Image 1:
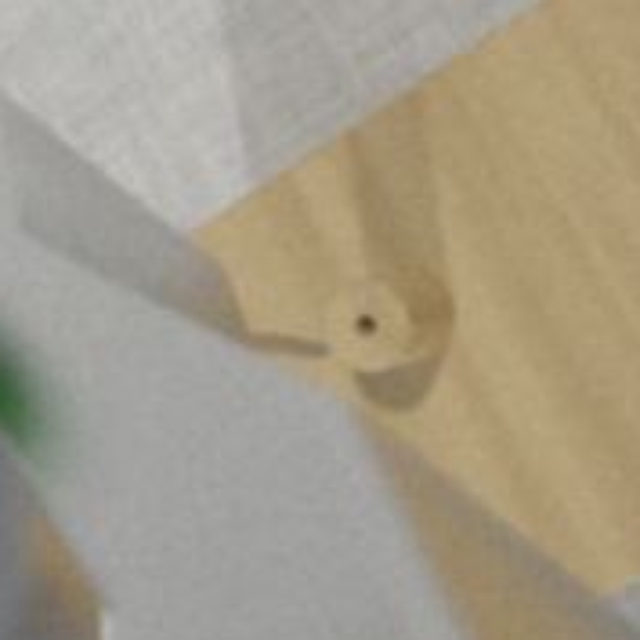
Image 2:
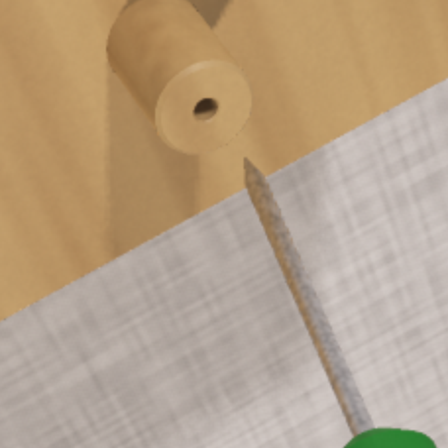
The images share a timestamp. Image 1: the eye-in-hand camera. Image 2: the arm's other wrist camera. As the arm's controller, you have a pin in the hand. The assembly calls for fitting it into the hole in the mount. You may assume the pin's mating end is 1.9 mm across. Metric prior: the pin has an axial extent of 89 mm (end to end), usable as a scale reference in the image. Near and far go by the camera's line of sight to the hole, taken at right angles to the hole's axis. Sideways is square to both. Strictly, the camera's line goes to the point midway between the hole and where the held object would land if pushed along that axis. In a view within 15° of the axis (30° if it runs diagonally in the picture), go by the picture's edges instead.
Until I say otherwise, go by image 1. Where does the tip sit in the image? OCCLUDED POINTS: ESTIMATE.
(329, 352)
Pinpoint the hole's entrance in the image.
(364, 325)
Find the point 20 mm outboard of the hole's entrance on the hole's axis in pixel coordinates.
(269, 349)
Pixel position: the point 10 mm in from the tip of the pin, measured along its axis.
(287, 346)
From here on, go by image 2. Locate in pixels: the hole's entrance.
(206, 110)
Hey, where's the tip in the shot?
(245, 158)
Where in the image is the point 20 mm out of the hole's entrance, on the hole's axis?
(303, 240)
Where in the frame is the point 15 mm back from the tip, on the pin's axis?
(301, 288)
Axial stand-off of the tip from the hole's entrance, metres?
0.0099 m
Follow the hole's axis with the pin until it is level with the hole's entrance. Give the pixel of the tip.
(199, 96)
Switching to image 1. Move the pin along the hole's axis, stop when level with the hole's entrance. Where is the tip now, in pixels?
(374, 340)
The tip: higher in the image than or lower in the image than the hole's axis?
Lower
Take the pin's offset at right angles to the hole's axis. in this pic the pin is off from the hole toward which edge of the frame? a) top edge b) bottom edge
b
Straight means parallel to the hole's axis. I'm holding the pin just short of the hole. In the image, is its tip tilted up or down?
Down
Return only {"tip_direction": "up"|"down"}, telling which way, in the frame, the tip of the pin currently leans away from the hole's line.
{"tip_direction": "down"}
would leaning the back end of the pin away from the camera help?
yes
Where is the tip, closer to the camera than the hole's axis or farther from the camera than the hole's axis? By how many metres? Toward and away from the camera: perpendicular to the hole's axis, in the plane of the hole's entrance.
0.0005 m closer
